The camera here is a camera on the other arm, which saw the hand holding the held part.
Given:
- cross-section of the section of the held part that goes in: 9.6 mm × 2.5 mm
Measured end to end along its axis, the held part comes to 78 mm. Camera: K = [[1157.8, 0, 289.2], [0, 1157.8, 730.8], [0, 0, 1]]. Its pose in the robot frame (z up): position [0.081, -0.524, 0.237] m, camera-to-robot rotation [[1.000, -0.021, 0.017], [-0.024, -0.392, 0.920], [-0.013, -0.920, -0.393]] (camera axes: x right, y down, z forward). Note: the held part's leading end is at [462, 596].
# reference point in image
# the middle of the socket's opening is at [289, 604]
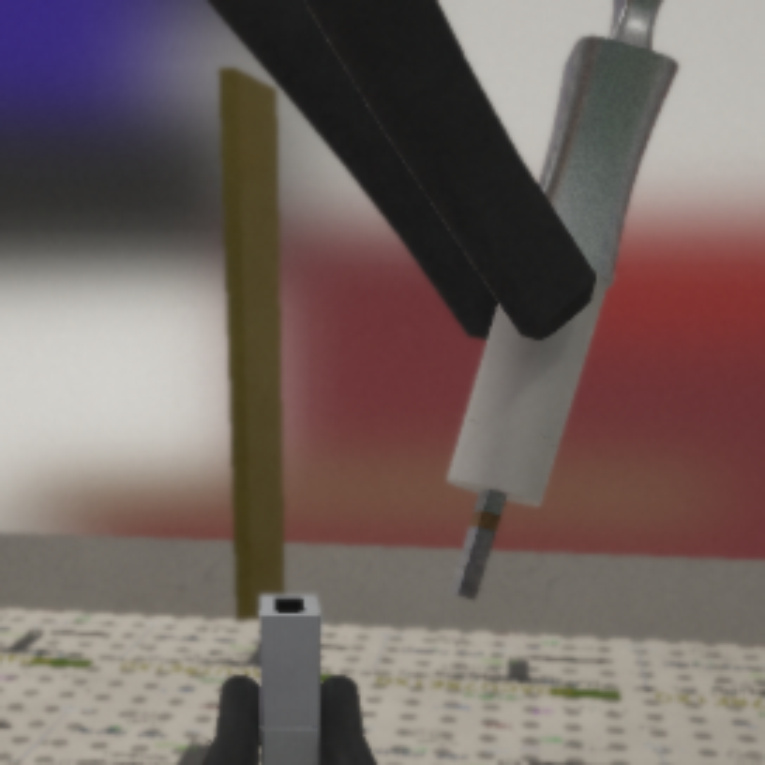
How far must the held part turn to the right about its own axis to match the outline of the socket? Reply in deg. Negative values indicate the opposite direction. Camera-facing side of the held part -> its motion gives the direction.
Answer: 4
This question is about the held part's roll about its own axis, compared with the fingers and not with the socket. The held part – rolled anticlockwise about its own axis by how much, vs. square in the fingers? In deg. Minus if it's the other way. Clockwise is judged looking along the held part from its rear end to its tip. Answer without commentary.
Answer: -11
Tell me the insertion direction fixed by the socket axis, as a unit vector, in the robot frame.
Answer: [-0.01, -0.11, -0.99]
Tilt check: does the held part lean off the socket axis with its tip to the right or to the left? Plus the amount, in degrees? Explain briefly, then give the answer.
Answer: Tip at [462, 596]
50 mm back along its center line: [575, 216]
If it were straight, that would be at [478, 190]
The difference has a component of 104.4 px to the right
At about 8.11 px/mm, that's 104.4 / 8.11 = 12.9 mm
Its rear end leans asin(12.9 / 50) = 15° that way, so its tip points to the left
Answer: left, 15°
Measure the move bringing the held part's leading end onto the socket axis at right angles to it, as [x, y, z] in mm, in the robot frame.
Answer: [-23.3, 2.9, 0.0]
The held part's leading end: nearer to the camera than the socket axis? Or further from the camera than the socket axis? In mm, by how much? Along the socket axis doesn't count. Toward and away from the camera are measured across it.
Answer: nearer, 0.7 mm
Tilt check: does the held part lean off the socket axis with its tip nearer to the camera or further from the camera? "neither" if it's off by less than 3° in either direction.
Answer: nearer
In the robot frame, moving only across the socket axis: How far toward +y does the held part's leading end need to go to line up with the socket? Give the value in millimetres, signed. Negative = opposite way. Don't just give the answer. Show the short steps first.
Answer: Move to the right ≈ -23.5 mm, along [1.00, -0.10, 0.00]
Move further from the camera ≈ 0.7 mm, along [0.10, 0.99, -0.11]
y: -23.5 × -0.1 + 0.7 × 0.99 = 3.0 mm
Answer: 3.0
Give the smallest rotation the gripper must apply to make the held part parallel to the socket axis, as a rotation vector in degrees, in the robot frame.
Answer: [6, -16, 2]
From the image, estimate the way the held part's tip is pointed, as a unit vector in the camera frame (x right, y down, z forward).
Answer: [-0.26, 0.95, 0.17]
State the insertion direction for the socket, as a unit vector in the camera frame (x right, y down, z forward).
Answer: [0.00, 0.96, 0.29]
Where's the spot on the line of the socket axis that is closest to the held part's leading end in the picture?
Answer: [289, 593]
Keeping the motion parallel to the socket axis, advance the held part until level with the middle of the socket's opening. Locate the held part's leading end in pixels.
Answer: [461, 607]
